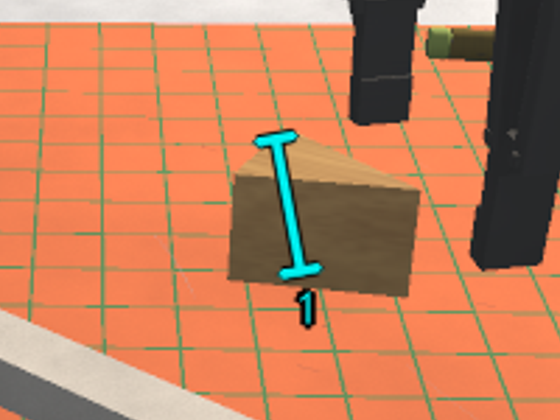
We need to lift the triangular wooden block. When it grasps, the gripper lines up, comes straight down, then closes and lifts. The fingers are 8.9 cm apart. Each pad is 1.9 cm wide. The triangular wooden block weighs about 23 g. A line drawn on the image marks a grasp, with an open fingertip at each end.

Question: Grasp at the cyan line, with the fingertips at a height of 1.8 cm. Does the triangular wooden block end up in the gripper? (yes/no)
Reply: yes
